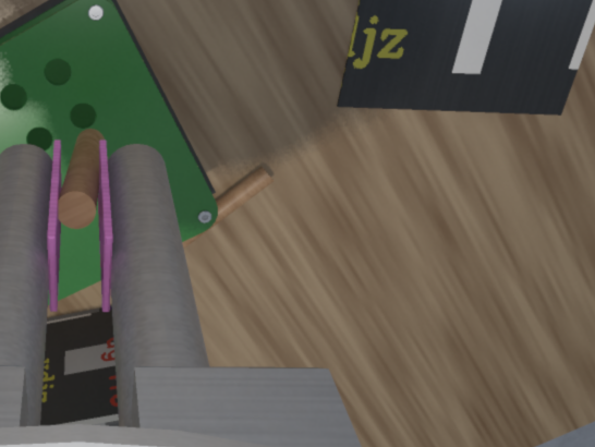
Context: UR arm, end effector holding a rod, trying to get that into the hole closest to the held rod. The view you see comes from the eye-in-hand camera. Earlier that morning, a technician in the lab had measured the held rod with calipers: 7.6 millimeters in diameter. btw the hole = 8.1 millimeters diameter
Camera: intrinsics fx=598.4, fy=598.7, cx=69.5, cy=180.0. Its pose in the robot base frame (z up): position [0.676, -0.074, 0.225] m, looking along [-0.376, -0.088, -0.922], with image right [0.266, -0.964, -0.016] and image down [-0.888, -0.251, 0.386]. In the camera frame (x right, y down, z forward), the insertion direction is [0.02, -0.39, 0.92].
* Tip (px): (90, 142)
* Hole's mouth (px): (83, 116)
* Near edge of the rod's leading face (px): (90, 128)
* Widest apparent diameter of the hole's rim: 26 px
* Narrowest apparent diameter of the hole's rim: 25 px
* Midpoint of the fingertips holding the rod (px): (80, 174)
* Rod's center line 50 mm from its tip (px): (76, 209)
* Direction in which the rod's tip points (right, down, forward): [0.09, -0.31, 0.95]
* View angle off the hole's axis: 17 deg
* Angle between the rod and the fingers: 16 deg
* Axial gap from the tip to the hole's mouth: 2.71 cm
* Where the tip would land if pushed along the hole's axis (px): (89, 114)
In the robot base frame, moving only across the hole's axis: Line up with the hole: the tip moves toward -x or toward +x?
-x
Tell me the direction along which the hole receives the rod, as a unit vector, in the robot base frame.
[0.00, 0.00, -1.00]
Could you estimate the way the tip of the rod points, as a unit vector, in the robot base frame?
[-0.05, -0.09, -0.99]
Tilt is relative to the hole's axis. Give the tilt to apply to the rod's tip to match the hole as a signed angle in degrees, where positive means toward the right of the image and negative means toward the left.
-4°
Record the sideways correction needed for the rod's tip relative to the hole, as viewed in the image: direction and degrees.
Left, 4°
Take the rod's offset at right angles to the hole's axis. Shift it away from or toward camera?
Away
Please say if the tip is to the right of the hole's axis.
Yes
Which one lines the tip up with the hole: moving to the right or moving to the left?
Left
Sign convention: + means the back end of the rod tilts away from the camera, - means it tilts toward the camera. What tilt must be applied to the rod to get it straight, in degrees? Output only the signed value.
+4
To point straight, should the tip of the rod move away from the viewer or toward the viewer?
toward
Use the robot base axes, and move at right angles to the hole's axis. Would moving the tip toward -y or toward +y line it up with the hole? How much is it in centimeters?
+y, 0.17 cm
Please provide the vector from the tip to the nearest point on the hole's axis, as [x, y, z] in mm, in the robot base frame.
[-1.2, 1.7, 0.0]
